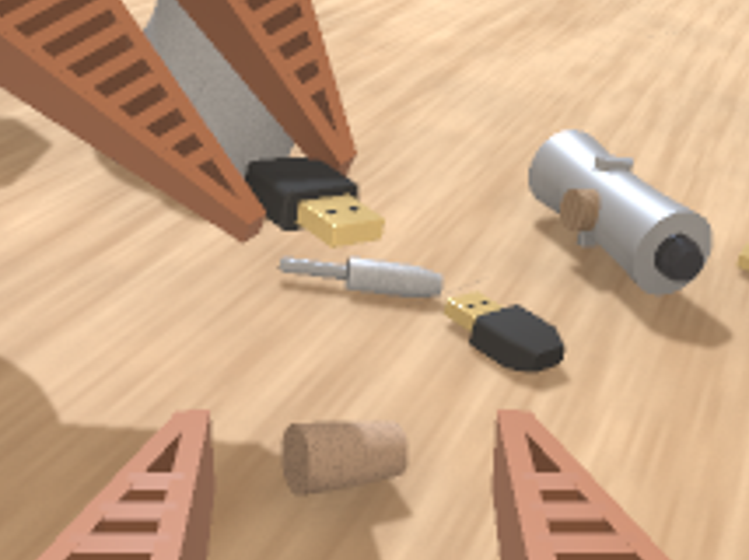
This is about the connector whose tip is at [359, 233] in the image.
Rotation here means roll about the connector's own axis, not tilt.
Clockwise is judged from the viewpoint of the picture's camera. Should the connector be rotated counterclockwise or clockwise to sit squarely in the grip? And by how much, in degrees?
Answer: counterclockwise, 28 degrees

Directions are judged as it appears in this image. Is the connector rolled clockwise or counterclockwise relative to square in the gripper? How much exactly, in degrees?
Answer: clockwise, 28 degrees

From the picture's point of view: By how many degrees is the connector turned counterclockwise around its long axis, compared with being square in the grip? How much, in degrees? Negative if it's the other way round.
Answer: -28
